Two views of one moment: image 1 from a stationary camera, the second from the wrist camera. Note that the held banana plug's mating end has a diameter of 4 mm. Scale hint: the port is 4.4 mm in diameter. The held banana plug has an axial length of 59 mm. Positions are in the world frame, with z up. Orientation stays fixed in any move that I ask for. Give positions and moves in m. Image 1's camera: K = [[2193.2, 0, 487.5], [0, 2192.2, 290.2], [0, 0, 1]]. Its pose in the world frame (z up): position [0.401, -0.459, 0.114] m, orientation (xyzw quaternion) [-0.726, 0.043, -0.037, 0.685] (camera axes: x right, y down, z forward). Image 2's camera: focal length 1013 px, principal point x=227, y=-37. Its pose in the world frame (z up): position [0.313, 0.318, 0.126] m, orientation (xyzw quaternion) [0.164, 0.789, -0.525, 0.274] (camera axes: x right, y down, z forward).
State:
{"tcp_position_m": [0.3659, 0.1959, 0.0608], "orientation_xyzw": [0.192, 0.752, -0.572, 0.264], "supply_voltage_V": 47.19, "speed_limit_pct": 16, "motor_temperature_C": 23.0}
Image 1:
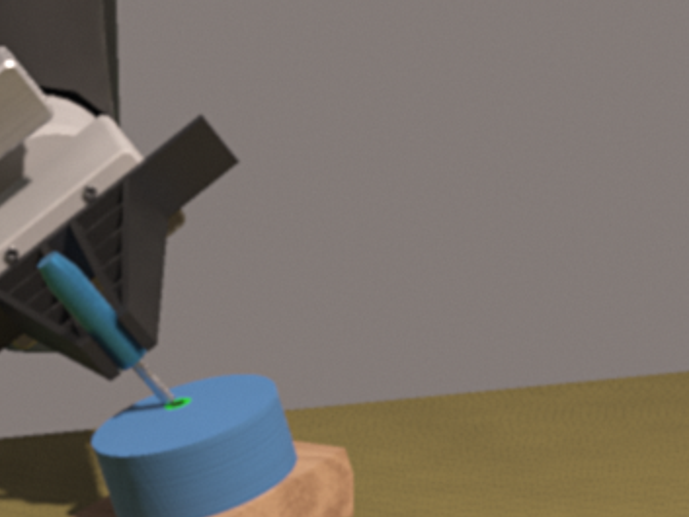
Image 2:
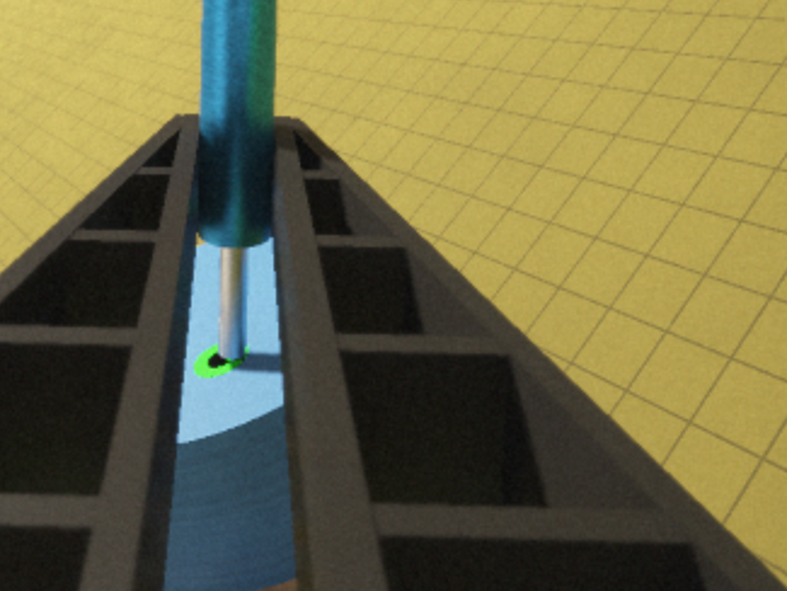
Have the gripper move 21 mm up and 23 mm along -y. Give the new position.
[0.3659, 0.1729, 0.0818]
